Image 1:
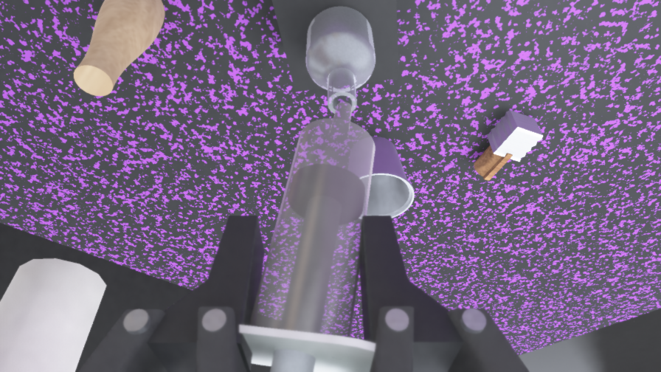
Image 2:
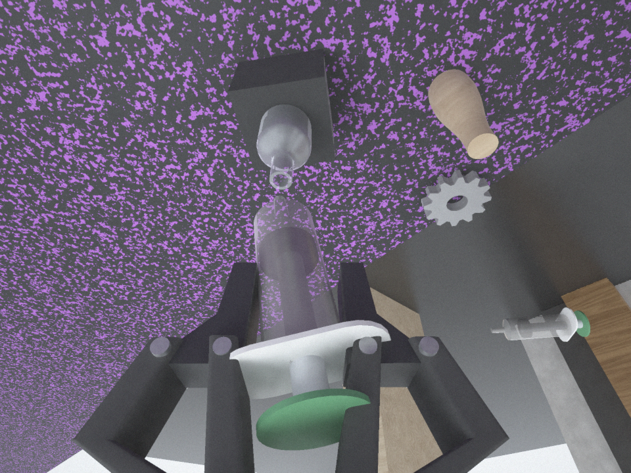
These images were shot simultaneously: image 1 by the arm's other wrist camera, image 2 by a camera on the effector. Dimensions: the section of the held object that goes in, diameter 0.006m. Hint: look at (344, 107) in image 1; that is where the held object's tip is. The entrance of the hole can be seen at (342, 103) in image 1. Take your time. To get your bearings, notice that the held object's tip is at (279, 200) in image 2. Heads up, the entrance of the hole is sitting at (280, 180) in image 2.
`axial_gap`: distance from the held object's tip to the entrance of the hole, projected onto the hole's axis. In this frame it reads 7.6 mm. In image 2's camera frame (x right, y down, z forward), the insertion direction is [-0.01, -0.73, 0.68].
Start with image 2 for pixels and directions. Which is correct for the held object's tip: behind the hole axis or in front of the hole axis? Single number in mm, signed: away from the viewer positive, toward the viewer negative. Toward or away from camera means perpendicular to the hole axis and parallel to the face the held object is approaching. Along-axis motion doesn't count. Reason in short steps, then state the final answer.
Image 2: leading end at (279, 200), hole at (280, 180)
Image 1: leading end at (344, 107), hole at (342, 103)
Let g be the gap along the axis, d the offset away from image 2's camera, and s the offset to the right in image 2
s ≈ 0.2 mm
In image 2 it looks 8.2 mm out along the axis: 0.62 g + 0.79 d = 8.2
In image 1 it looks 1.1 mm out along the axis: 0.61 g - 0.78 d - 0.16 s = 1.1
Solving: g = 7.6 mm, d = 4.5 mm
Answer: 4.5
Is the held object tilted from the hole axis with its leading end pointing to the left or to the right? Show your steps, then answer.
Leading end at (279, 200)
50 mm back along its center line: (294, 288)
If it were straight, that would be at (269, 301)
The difference has a component of 22.7 px to the right
At about 3.14 px/mm, that's 22.7 / 3.14 = 7.2 mm
Its tail end leans asin(7.2 / 50) = 8° that way, so its leading end points to the left
Answer: left
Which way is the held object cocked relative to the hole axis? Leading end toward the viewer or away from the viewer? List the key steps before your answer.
If it were straight, the held object would be seen about 41° from end-on
It's seen about 34° from end-on
Its tail end leans 41 - 34 = 7° toward the viewer, so its leading end points away from the viewer
Answer: away
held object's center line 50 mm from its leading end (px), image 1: (316, 247)
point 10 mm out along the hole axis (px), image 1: (342, 123)
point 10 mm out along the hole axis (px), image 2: (279, 195)
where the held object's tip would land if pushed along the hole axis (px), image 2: (280, 188)
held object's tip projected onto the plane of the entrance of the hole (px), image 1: (343, 92)
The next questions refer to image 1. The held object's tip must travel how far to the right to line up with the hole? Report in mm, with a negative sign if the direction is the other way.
-0.7
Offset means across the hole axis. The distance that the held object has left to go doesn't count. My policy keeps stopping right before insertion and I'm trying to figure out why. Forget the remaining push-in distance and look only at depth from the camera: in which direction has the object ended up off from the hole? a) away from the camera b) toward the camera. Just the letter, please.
b
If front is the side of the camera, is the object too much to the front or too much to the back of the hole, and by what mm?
Too much to the front, 4.4 mm.
